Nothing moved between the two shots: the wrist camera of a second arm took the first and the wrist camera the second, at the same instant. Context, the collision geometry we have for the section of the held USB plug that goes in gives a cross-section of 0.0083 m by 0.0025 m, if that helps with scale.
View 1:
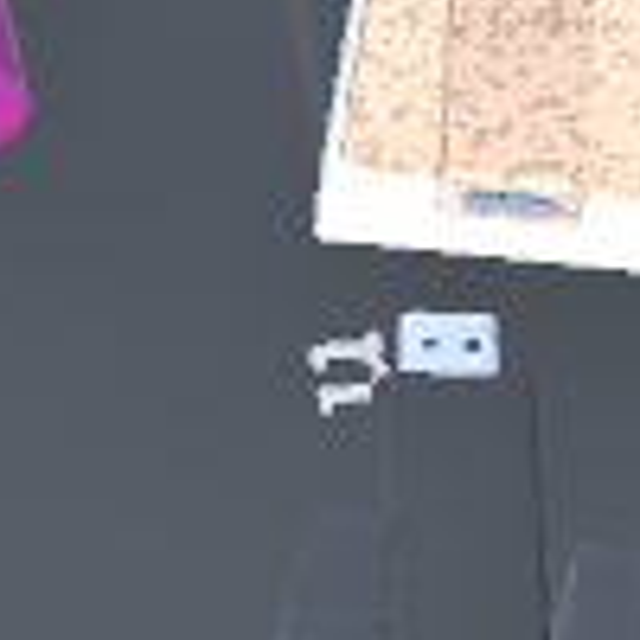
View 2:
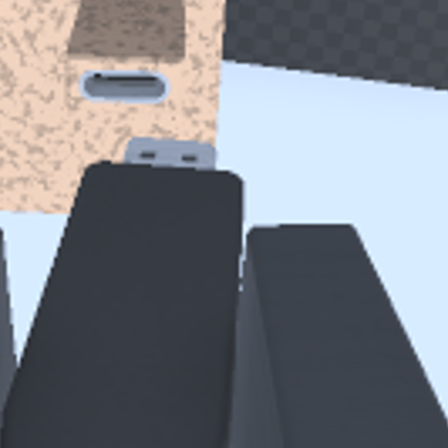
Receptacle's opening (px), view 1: (512, 203)
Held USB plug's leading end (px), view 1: (447, 318)
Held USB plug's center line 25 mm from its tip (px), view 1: (460, 579)
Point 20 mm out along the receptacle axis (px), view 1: (504, 400)
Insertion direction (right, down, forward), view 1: [0.08, -0.87, 0.49]
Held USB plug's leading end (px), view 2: (171, 149)
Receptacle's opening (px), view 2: (124, 86)
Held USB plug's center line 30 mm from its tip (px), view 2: (125, 391)
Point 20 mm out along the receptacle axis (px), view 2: (110, 196)
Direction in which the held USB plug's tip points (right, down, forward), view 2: [0.13, -0.46, 0.88]
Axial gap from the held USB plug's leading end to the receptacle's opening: 12 mm
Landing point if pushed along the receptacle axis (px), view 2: (173, 86)
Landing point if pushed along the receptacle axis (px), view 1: (453, 198)
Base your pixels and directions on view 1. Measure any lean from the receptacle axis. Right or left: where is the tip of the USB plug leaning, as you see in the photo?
left
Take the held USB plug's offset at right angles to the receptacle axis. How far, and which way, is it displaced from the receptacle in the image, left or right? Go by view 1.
5 mm left
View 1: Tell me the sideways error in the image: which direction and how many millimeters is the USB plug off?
Left, 5 mm
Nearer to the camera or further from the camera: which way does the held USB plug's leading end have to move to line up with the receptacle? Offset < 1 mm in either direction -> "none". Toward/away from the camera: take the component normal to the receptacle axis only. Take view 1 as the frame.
none
